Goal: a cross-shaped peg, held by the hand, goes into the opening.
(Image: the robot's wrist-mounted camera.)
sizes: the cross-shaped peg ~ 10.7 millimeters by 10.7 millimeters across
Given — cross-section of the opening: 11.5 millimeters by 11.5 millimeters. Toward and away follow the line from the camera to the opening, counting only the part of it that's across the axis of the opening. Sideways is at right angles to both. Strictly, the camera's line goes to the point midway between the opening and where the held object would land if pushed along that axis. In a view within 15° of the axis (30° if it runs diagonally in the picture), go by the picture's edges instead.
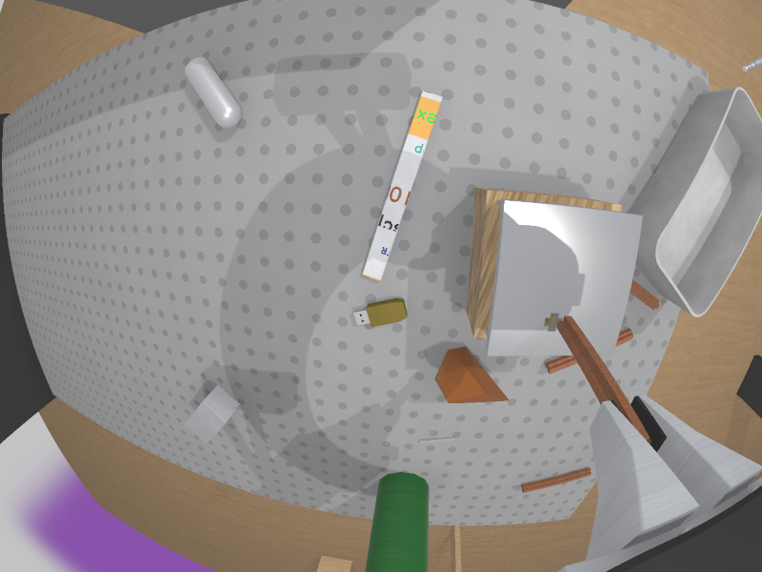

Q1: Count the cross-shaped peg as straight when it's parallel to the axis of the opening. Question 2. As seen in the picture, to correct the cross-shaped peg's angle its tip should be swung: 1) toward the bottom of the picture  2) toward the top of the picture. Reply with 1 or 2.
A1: 1

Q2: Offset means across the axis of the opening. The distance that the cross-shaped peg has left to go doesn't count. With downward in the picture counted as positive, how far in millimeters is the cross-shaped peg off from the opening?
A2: -4.9 mm
